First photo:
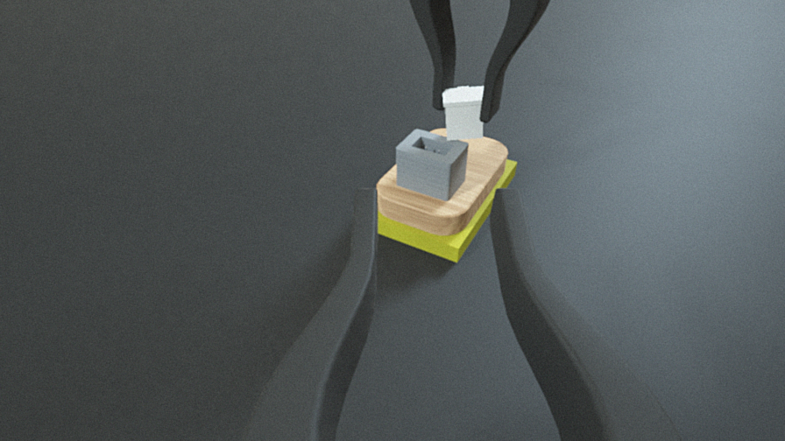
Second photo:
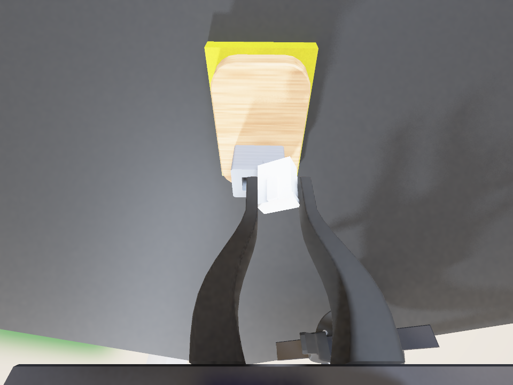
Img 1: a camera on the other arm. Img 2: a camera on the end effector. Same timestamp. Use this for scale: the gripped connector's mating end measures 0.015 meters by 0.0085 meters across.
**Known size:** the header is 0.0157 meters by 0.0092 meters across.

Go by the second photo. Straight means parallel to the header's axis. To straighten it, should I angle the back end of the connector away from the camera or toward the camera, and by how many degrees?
Toward the camera, 12 degrees
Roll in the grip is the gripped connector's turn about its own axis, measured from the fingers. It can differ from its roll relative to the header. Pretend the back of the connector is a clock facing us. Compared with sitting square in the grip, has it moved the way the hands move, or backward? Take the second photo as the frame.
It has moved backward, 27°.
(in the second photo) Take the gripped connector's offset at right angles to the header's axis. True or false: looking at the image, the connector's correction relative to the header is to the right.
False
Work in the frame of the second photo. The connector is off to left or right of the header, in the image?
Right
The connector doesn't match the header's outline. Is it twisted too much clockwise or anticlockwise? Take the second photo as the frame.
anticlockwise
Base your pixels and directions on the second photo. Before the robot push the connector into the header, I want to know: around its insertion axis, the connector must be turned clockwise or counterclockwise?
Clockwise
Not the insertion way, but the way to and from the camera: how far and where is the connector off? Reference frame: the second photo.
13.1 mm too close to the camera
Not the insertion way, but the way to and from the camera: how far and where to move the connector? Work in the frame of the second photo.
13.1 mm farther from the camera
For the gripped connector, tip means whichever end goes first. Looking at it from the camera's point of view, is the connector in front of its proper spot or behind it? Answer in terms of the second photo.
front
